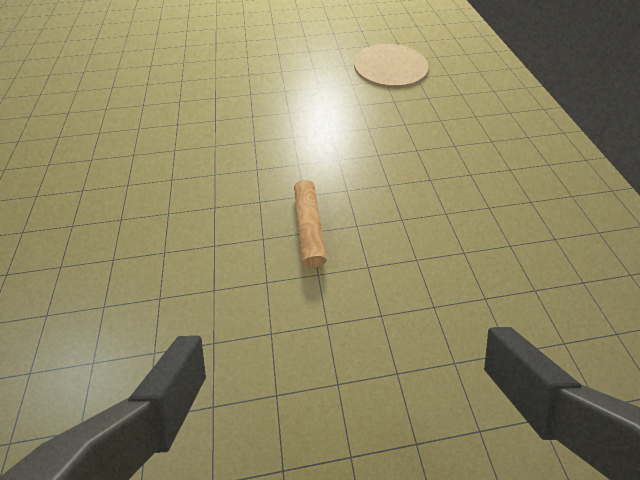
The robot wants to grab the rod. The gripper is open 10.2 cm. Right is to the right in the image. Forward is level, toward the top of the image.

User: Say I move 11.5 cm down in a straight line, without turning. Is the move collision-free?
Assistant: No
